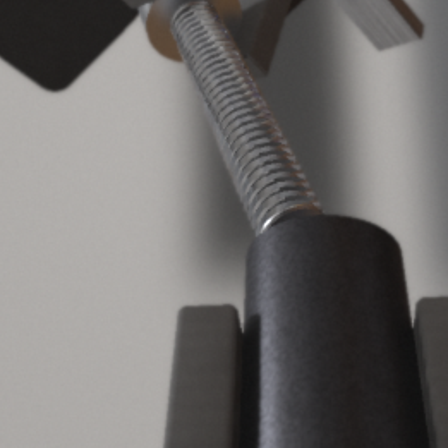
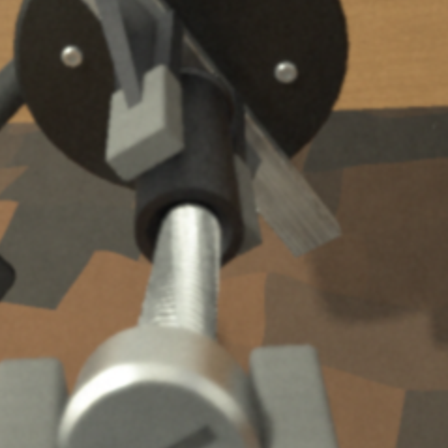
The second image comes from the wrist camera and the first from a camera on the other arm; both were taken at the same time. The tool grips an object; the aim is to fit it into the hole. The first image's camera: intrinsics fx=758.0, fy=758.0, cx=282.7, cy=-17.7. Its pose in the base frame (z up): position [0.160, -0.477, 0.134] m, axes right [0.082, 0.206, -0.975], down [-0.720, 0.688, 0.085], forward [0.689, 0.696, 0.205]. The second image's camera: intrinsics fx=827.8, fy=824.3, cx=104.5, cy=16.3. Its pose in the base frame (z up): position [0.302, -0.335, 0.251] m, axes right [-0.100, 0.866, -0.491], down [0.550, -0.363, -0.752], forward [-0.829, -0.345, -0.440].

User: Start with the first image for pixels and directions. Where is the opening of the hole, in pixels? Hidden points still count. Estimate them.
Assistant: [323, 260]
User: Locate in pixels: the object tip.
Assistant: [294, 234]
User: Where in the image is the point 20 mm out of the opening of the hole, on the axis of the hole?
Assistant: [317, 135]
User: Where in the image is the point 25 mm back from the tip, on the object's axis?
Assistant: [240, 119]
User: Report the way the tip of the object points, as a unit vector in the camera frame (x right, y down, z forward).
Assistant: [0.33, 0.46, -0.82]
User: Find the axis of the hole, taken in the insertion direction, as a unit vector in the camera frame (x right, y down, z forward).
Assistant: [0.01, 0.63, -0.78]
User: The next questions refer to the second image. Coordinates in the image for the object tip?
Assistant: [191, 233]
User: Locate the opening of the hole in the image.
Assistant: [189, 232]
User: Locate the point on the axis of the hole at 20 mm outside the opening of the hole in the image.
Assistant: [193, 317]
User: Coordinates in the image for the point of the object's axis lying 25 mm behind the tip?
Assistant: [182, 292]
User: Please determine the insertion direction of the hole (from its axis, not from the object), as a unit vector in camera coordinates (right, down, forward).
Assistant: [0.06, -0.42, 0.91]
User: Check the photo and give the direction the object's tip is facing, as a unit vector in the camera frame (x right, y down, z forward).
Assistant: [0.15, -0.07, 0.99]
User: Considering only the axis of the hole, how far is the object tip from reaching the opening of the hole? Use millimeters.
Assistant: 5.5 mm
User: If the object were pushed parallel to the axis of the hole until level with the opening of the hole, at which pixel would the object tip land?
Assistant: [190, 212]
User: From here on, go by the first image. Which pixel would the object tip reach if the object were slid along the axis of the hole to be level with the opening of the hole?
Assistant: [295, 273]
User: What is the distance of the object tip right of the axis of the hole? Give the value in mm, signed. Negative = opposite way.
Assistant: -3.6
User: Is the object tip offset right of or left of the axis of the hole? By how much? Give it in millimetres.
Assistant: 3.6 mm left
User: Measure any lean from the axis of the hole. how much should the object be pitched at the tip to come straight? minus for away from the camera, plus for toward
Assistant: -8°
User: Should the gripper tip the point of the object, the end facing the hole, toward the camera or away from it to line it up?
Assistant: Away from it
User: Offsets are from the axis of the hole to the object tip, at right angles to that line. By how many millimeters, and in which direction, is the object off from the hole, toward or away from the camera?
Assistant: 2.8 mm away from the camera
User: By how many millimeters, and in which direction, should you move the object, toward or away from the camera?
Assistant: 2.8 mm toward the camera
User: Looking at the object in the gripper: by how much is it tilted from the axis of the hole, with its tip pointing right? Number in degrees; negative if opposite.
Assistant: 20
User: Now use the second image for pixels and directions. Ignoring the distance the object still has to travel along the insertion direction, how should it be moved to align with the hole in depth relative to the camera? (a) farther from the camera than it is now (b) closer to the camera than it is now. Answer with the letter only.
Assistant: a
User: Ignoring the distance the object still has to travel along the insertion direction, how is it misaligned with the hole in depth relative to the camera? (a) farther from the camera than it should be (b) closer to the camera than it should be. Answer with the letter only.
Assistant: b
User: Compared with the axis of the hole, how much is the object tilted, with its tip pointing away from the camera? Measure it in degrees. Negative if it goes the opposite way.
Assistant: 21
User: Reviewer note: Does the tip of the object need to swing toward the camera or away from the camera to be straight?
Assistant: The tip needs to swing 21° toward the camera.
